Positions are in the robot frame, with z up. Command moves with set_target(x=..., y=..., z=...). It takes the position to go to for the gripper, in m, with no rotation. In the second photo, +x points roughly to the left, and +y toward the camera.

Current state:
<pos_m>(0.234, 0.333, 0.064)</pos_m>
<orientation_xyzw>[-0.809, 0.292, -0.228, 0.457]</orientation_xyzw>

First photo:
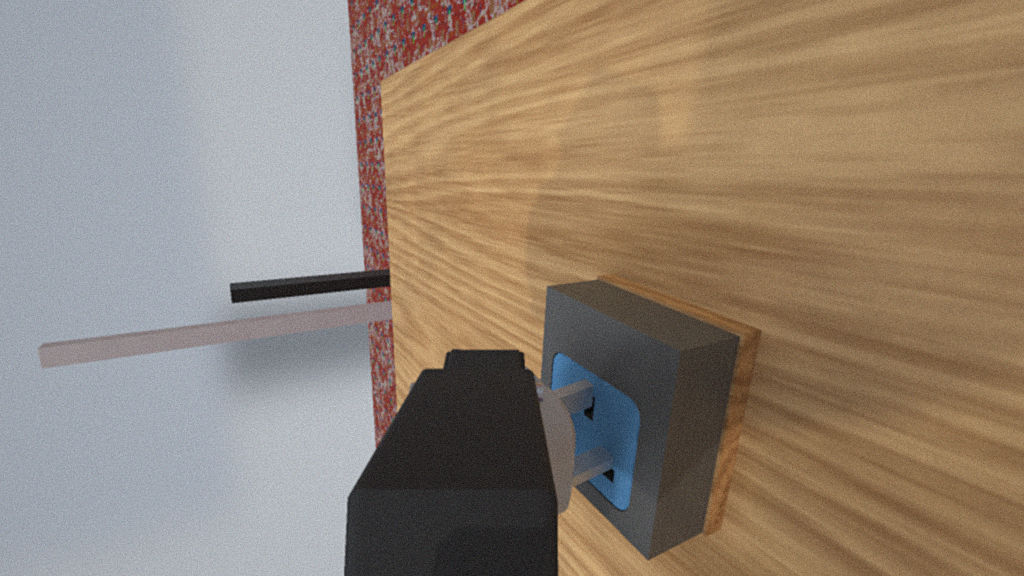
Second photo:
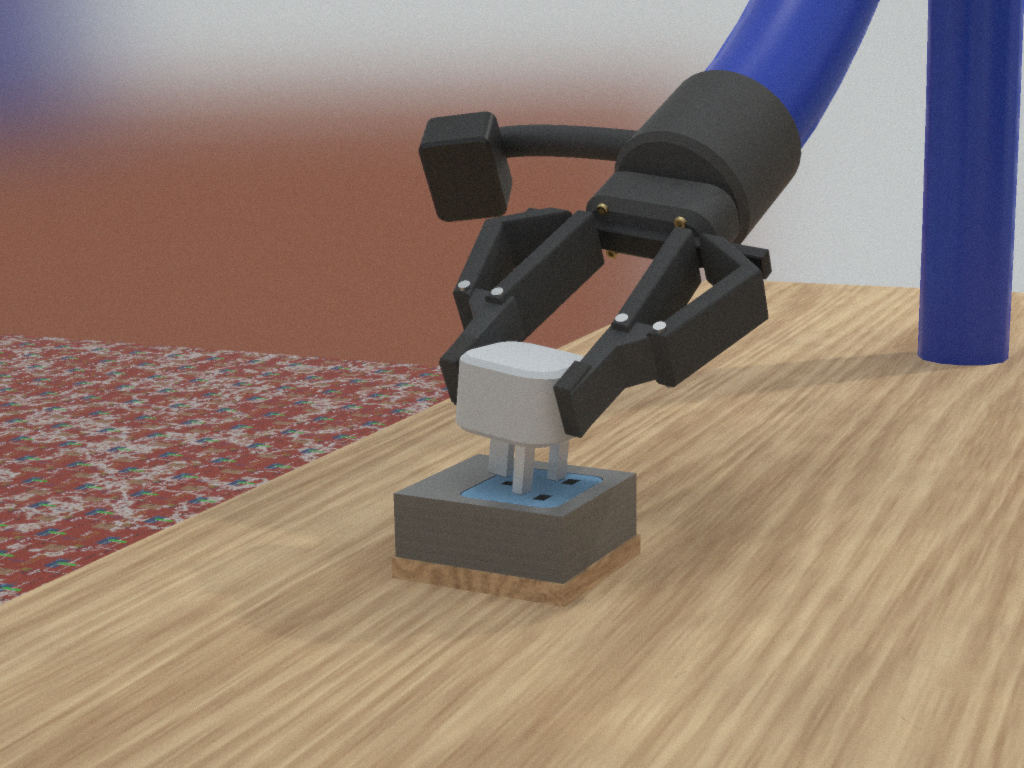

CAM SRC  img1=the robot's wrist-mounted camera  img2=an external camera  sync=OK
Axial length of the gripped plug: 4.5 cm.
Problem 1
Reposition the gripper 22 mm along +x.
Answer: set_target(x=0.256, y=0.333, z=0.064)
